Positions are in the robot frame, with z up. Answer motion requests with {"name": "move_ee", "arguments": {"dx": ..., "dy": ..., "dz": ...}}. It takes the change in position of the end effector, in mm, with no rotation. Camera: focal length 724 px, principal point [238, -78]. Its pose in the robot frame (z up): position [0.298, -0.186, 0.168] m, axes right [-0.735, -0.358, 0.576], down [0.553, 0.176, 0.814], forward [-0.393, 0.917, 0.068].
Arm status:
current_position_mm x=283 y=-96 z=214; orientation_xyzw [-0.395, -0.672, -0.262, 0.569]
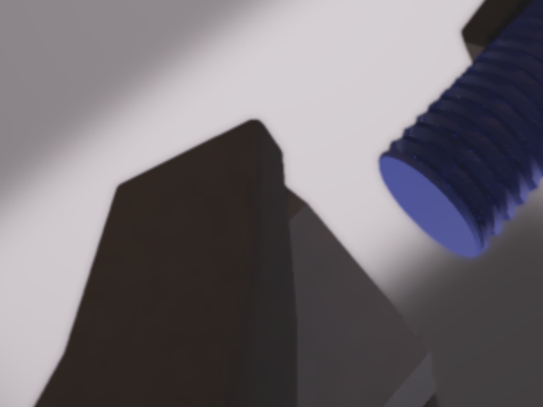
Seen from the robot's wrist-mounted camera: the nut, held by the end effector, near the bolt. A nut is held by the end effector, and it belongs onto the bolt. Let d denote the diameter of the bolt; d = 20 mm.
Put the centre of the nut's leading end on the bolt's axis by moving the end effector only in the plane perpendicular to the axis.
{"name": "move_ee", "arguments": {"dx": 0, "dy": 11, "dz": 11}}

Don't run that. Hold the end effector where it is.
{"name": "move_ee", "arguments": {"dx": 0, "dy": 0, "dz": 0}}
